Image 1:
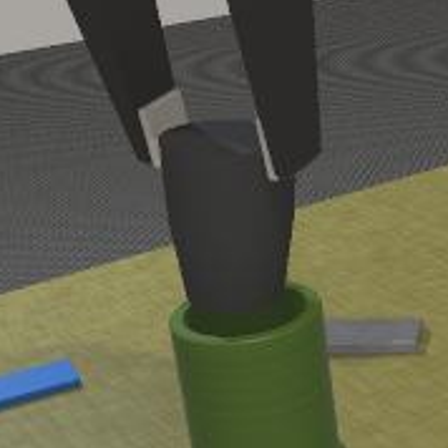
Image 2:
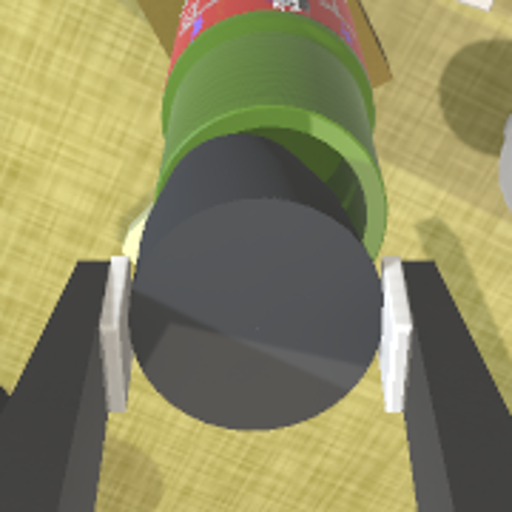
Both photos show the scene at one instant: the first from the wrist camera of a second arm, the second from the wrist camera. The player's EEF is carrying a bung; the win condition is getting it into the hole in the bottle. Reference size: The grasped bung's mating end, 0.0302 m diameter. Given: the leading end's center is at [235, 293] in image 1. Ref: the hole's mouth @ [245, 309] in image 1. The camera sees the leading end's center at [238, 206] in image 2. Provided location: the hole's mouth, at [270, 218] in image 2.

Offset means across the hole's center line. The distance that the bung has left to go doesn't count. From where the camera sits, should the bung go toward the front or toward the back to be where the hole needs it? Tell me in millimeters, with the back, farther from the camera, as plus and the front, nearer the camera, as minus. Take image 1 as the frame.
-5.5 mm

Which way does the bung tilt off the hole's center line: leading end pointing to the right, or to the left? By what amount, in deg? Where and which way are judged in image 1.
5° left
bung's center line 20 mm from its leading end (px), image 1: [232, 218]
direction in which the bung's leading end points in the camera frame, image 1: [-0.04, 0.93, 0.36]
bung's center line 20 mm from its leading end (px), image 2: [247, 255]
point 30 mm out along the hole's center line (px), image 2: [272, 309]
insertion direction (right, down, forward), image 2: [0.00, -0.46, 0.89]
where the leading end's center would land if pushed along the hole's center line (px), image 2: [239, 201]
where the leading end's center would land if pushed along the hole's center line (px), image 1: [237, 302]

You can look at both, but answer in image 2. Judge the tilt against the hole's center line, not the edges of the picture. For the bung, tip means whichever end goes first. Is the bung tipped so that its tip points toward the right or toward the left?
Its tip points toward the left.

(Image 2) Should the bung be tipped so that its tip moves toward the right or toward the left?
Its tip should move toward the right.
